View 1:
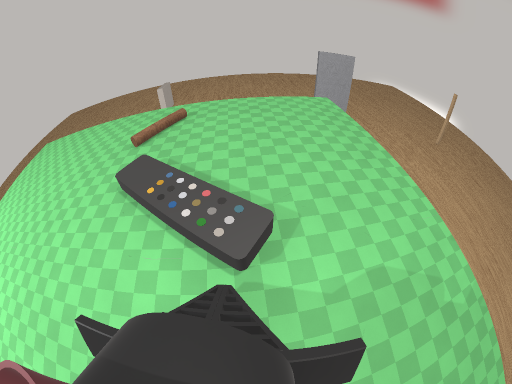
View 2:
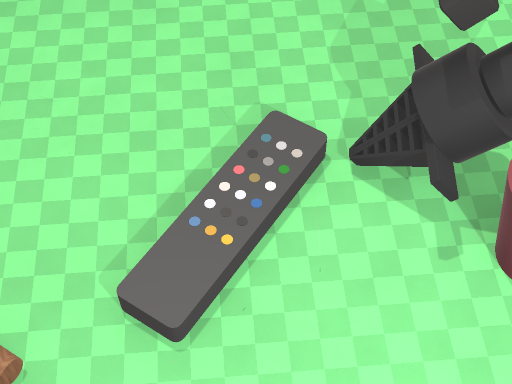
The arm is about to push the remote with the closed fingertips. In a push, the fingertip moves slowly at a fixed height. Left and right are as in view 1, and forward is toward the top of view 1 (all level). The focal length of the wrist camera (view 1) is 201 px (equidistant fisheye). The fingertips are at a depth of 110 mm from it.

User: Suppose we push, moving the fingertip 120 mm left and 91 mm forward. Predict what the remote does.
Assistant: It slides along with almost no turn.
